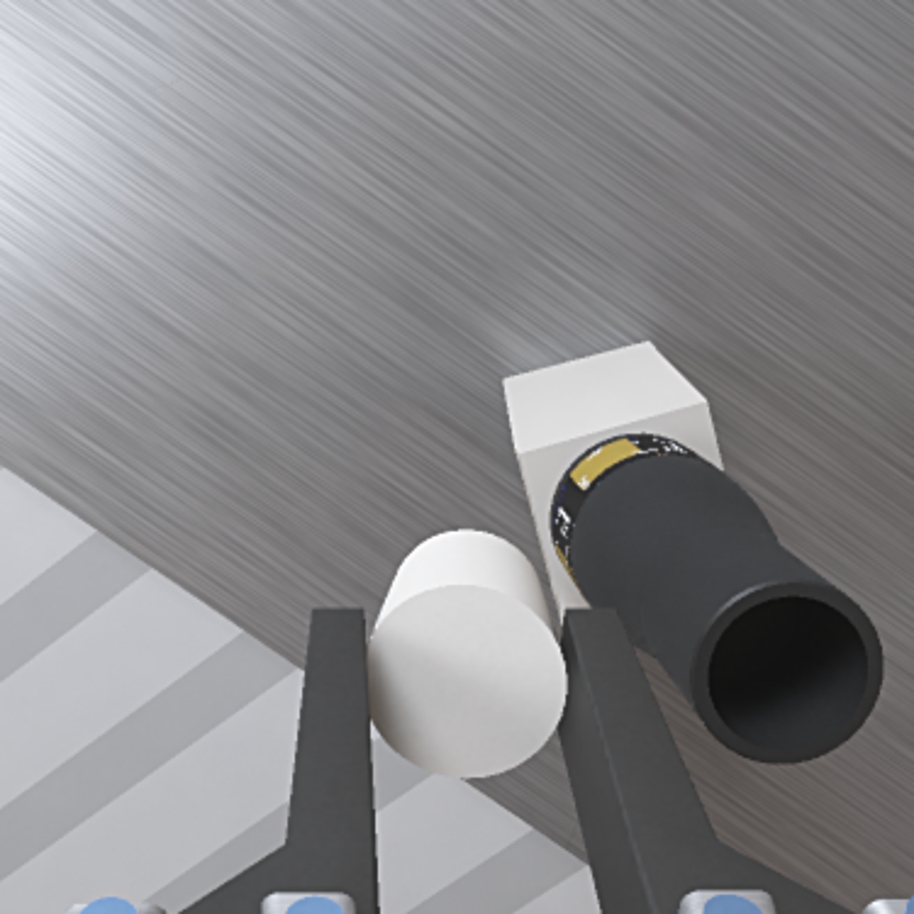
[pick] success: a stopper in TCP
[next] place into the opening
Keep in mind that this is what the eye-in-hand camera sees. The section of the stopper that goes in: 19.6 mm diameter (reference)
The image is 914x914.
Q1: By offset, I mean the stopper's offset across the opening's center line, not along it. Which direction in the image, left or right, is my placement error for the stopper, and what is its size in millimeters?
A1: Left, 40.3 mm
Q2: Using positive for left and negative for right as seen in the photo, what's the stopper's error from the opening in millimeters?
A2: +40.3 mm
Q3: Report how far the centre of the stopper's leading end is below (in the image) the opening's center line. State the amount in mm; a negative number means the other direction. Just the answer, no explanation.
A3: -10.3
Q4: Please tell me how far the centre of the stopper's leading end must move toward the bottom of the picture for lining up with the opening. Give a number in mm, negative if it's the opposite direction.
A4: +10.3
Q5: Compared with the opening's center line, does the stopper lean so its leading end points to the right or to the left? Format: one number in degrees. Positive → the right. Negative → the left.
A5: +7
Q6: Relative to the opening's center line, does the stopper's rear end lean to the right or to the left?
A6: Left
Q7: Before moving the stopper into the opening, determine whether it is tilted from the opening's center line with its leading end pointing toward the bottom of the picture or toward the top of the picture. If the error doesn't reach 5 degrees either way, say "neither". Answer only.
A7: neither
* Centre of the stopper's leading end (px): (466, 603)
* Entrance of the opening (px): (788, 673)
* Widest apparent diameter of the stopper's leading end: 153 px
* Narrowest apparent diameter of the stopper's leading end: 144 px
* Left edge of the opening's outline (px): (708, 674)
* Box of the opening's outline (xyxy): [708, 596, 867, 749]
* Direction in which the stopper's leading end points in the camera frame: [0.11, -0.18, 0.98]
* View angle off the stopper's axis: 19 degrees
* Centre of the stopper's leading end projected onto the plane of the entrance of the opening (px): (463, 595)
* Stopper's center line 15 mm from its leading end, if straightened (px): (482, 646)
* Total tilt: 7 degrees
